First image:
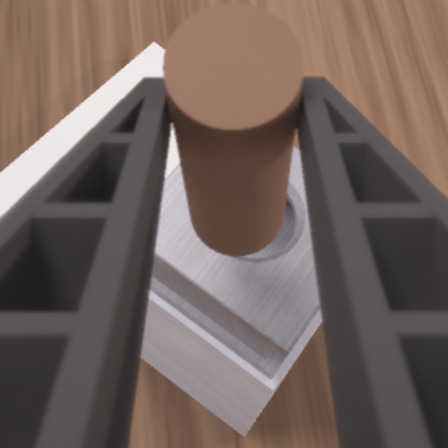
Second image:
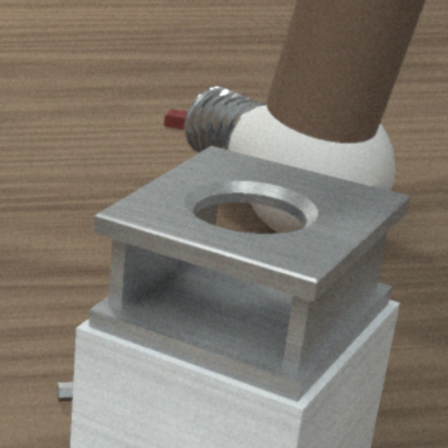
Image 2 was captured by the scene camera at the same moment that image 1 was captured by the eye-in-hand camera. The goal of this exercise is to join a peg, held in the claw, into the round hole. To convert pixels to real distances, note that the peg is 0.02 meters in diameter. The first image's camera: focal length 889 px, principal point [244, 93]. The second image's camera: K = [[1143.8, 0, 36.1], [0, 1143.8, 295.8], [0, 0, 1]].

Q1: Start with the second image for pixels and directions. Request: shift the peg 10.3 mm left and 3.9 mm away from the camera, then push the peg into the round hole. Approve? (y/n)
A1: No. Tilt the peg's top 9 degrees left and 5 degrees away from the camera, pivoting on its leading end. Then make that move, and slide it straight in.
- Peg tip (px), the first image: [237, 210]
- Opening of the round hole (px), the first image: [253, 212]
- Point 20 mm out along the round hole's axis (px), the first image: [265, 174]
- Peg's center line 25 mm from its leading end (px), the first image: [235, 169]
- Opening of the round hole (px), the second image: [250, 206]
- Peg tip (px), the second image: [321, 115]
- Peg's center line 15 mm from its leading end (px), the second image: [348, 36]
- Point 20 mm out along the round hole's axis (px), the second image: [263, 105]
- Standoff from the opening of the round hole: 20.4 mm
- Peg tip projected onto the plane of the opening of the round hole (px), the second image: [305, 220]
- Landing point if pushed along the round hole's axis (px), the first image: [226, 247]
